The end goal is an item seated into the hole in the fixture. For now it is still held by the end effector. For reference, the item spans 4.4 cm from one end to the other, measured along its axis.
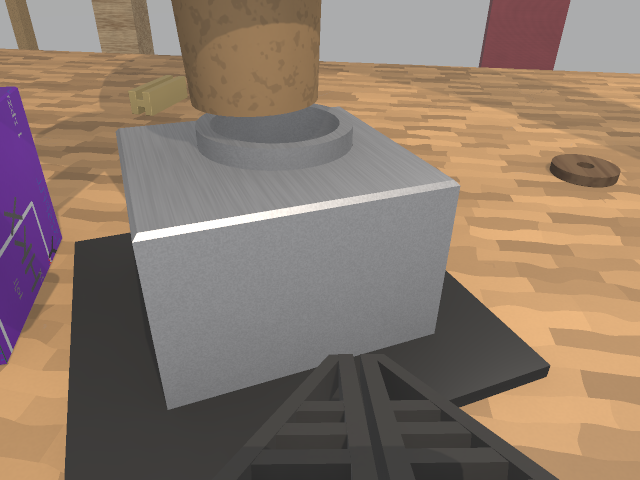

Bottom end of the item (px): (255, 98)
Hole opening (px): (275, 121)
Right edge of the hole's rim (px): (338, 120)
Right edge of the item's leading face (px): (317, 96)
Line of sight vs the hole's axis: 73°
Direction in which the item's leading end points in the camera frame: [0.01, 0.86, 0.52]
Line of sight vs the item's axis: 75°
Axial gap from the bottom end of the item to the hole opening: 7.0 mm
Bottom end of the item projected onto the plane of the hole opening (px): (256, 125)

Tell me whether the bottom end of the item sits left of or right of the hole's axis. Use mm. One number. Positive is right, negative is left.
-4.9

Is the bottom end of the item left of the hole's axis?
Yes

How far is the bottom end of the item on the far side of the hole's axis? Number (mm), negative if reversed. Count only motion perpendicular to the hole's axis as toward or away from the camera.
-3.4

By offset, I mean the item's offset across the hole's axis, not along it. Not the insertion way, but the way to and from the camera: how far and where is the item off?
3.4 mm too close to the camera
